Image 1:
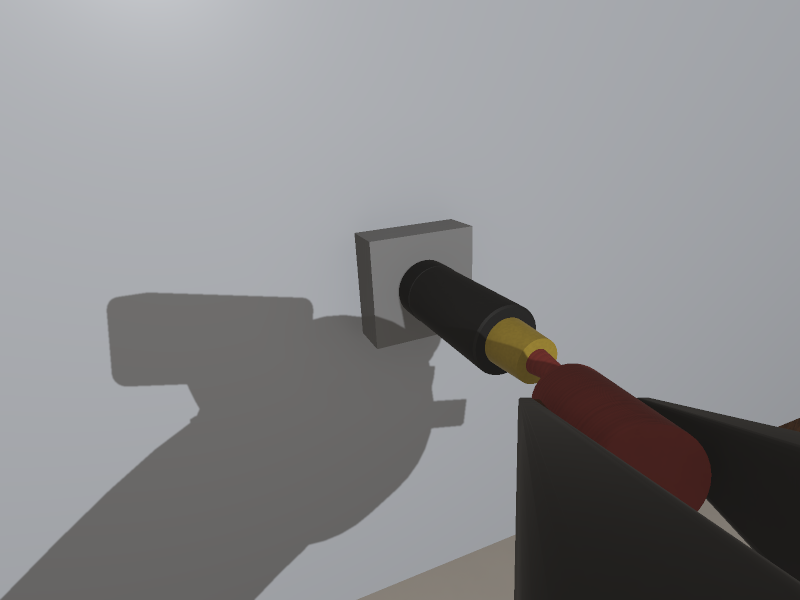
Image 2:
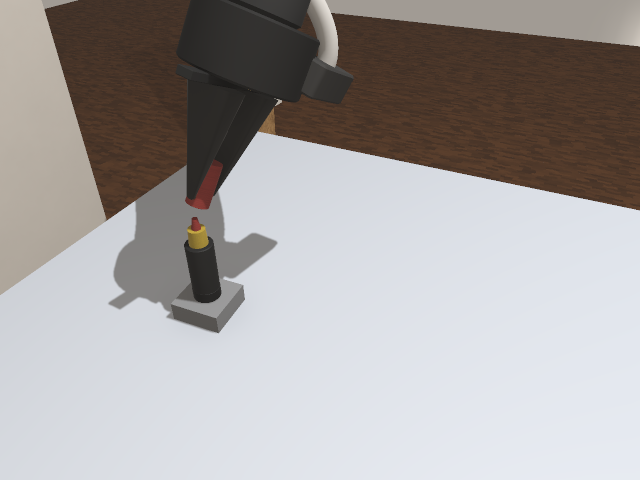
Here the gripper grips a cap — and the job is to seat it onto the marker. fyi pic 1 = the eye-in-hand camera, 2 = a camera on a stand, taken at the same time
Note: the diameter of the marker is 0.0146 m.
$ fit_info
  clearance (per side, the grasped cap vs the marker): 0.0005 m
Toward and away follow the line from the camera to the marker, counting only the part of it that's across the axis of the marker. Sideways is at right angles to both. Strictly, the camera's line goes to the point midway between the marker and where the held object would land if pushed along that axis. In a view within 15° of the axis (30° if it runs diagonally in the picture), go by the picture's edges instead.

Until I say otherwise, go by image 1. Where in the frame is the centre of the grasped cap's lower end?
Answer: (570, 401)
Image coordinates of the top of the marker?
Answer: (561, 377)
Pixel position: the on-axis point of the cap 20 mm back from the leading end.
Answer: (611, 441)
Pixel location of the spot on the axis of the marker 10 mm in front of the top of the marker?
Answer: (592, 397)
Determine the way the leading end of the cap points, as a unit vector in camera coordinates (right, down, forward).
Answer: [0.00, -0.13, 0.99]
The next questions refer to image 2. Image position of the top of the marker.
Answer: (194, 218)
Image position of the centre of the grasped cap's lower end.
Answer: (197, 204)
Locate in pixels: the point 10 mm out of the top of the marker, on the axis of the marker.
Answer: (192, 206)
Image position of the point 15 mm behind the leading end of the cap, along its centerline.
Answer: (203, 185)
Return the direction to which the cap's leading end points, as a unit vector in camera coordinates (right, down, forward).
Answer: [-0.37, 0.88, 0.32]
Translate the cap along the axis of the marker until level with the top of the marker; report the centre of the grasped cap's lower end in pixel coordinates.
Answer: (198, 214)
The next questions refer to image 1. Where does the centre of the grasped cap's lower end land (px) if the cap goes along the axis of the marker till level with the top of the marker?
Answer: (543, 382)
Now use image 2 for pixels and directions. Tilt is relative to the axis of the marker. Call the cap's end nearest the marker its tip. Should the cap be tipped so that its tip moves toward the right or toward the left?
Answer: Its tip should move toward the right.
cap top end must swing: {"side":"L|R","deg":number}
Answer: {"side":"L","deg":25}
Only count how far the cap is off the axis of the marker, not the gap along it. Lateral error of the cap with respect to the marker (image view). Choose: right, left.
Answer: Right
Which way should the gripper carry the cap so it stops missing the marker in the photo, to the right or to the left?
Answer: It should carry it to the left.
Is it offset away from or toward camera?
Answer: Away
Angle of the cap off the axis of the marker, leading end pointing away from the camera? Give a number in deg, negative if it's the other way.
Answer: -10
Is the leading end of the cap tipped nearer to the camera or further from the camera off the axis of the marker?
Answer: Nearer
